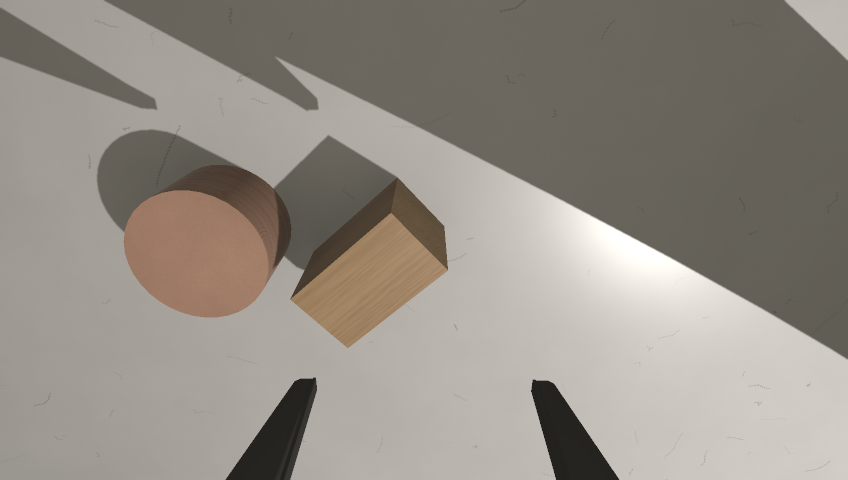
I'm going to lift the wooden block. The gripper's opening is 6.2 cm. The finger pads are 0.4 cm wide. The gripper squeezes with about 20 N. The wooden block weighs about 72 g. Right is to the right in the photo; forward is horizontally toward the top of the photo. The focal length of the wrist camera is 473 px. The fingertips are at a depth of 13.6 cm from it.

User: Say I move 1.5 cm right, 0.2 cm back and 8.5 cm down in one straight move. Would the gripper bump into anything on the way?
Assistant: Yes.

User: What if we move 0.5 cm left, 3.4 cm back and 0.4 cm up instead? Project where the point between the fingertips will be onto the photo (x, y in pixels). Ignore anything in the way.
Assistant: (407, 478)

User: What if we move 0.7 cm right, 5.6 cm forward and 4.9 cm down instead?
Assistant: (444, 151)

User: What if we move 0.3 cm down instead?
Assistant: (424, 377)

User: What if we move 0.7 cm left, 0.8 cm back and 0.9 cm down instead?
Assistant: (401, 384)
